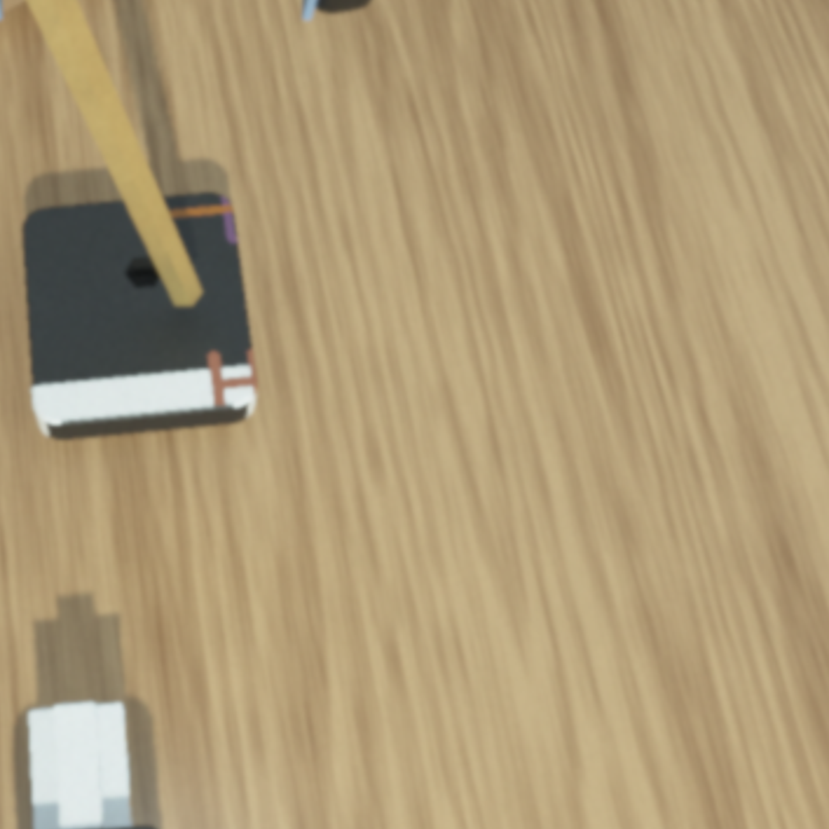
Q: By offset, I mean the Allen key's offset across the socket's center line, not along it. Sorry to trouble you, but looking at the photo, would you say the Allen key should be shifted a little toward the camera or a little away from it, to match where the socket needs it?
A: away
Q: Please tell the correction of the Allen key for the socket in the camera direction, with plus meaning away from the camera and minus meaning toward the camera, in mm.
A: +6.2 mm
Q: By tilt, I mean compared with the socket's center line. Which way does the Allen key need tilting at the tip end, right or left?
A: Left
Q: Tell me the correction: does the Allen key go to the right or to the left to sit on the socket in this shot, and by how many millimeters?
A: To the left, 5.9 millimeters
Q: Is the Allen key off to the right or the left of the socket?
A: It's off to the right.
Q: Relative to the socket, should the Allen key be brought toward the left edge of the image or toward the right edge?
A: It should be brought toward the left edge.
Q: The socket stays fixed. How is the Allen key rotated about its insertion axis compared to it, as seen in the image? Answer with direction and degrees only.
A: clockwise 13 degrees
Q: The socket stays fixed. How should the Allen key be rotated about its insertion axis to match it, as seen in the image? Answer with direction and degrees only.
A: counterclockwise 13 degrees
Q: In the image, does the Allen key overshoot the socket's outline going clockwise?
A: Yes.
